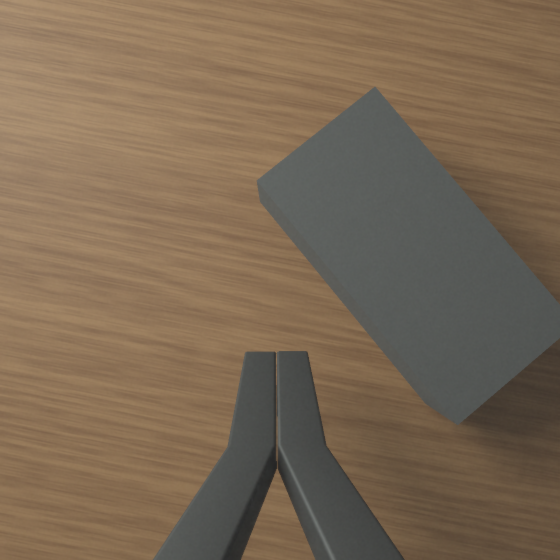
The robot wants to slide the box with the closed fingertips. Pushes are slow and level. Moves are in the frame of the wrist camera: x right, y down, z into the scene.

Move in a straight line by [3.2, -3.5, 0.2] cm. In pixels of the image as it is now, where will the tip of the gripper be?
[389, 239]

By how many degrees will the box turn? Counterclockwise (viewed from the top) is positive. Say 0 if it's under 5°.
-15
